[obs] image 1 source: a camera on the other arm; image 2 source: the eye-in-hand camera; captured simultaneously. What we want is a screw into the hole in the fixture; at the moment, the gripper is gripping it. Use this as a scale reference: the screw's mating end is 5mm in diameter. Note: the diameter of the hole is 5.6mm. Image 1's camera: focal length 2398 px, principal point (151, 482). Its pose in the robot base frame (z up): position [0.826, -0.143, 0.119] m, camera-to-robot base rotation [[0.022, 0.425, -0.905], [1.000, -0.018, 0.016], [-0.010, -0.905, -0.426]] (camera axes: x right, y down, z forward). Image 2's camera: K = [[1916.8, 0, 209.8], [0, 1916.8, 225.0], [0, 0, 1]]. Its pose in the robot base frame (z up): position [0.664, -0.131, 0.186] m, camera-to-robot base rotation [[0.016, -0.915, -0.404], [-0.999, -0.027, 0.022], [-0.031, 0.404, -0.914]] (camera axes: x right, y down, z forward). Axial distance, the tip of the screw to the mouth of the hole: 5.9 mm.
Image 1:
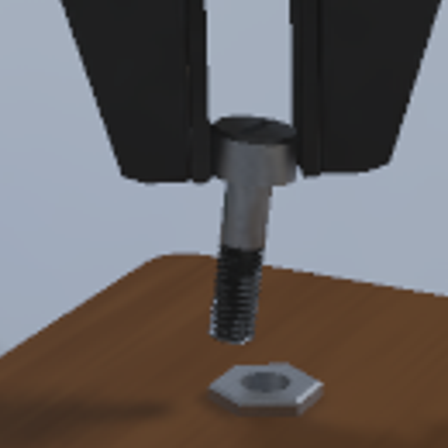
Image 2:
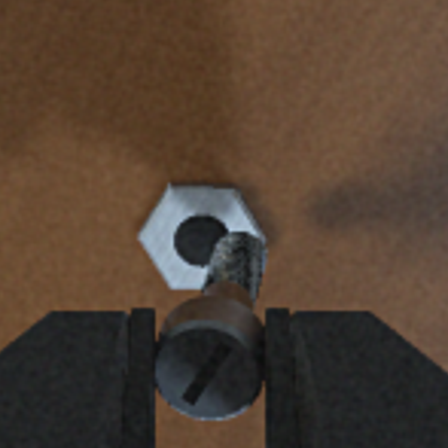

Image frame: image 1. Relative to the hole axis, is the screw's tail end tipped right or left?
Right
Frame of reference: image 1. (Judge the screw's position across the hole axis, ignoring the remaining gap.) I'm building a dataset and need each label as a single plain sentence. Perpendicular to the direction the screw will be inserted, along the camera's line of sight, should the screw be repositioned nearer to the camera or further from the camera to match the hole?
It should be repositioned further from the camera.
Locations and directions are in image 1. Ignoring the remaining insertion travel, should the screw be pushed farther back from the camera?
Yes.
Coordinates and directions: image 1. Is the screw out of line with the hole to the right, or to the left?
left
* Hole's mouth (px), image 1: (265, 382)
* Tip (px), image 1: (231, 336)
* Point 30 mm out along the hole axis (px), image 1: (268, 111)
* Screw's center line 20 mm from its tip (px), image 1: (252, 154)
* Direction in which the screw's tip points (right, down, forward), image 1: [-0.10, 0.91, 0.40]
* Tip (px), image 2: (240, 253)
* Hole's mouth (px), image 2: (202, 241)
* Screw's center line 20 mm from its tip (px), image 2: (211, 356)
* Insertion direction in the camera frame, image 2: [0.03, -0.40, 0.91]
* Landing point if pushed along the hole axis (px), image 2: (241, 227)
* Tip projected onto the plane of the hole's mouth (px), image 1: (231, 388)
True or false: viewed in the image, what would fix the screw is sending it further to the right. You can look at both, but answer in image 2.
False
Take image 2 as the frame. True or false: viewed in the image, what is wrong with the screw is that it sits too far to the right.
True
